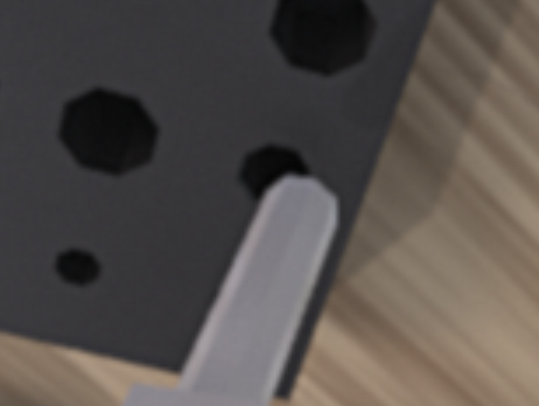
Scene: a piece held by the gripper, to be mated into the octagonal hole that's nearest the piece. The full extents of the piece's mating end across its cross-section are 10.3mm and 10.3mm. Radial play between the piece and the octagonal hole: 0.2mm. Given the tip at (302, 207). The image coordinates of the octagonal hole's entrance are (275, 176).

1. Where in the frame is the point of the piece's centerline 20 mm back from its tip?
(269, 286)

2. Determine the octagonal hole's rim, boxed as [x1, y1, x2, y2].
[240, 146, 311, 206]

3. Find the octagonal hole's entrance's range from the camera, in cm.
20.1 cm

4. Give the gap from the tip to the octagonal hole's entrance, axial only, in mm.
11

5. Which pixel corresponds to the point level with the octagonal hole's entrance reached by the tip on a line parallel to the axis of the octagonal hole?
(305, 169)

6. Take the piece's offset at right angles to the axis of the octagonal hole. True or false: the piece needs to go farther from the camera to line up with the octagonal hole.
True

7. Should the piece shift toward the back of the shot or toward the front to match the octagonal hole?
Toward the back
